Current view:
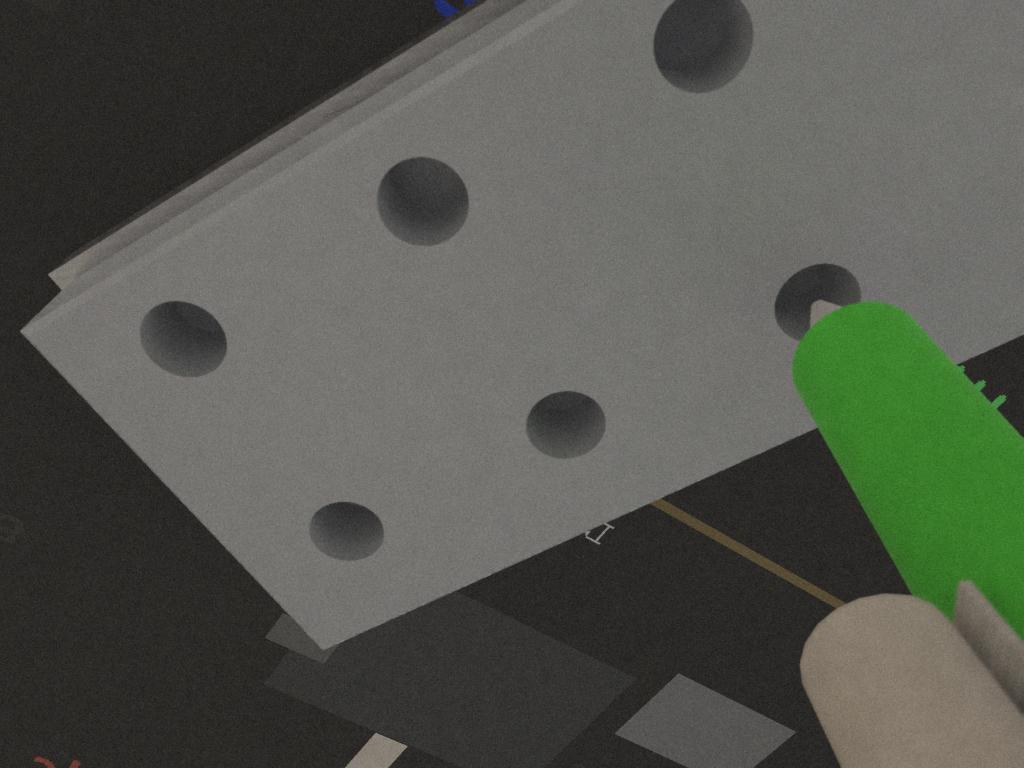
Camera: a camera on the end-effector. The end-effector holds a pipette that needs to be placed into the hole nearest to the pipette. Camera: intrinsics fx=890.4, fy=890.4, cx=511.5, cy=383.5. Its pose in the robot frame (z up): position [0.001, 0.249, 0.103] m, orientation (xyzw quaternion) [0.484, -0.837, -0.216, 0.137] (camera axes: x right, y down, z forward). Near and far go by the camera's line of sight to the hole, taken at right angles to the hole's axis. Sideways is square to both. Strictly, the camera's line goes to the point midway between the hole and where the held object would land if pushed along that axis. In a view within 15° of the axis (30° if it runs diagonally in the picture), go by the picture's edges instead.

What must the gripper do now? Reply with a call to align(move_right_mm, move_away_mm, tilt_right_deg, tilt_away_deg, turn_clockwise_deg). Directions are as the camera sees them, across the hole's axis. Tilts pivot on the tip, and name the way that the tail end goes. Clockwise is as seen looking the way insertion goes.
align(0.1, 0.1, 1, 0, 0)
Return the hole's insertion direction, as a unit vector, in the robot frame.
[0.00, 0.00, -1.00]
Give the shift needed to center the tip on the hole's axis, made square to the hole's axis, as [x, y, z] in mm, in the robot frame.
[-0.1, -0.2, 0.0]
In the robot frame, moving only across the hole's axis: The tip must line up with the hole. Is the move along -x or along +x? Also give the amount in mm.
-x, 0.1 mm
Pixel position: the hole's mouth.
[817, 303]
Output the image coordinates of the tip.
[818, 307]
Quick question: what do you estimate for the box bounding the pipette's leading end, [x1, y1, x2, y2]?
[810, 300, 827, 314]
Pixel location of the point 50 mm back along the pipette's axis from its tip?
[979, 528]
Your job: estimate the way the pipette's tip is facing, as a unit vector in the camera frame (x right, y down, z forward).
[-0.01, -0.50, 0.87]
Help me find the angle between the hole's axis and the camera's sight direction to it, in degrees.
31°
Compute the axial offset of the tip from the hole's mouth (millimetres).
1.3 mm
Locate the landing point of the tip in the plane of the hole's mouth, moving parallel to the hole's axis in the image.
[816, 303]
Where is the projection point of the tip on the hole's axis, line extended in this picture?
[820, 307]
